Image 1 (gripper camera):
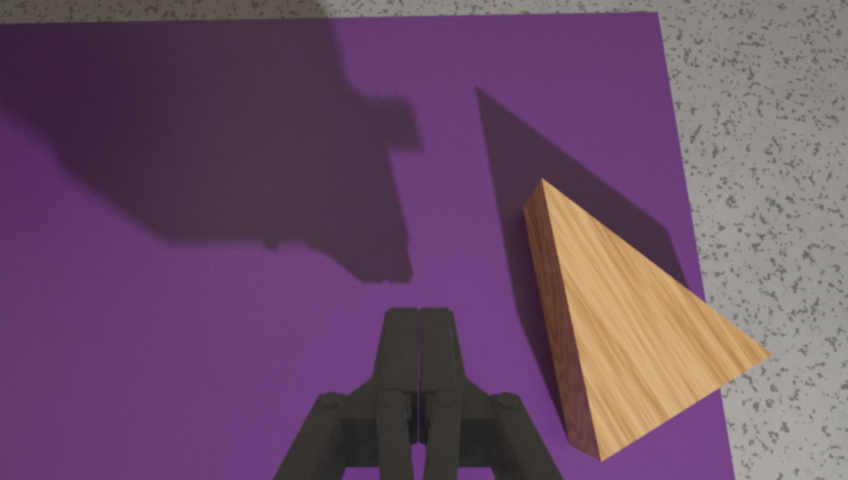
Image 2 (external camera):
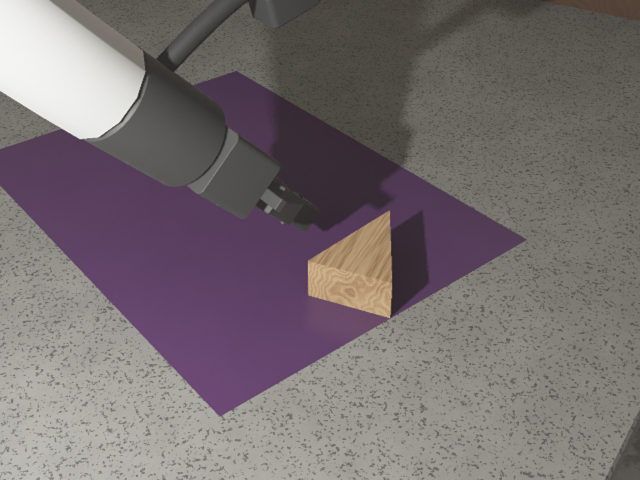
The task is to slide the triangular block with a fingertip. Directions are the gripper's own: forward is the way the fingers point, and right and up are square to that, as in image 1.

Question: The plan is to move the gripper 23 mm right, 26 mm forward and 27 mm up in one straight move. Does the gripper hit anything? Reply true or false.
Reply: false
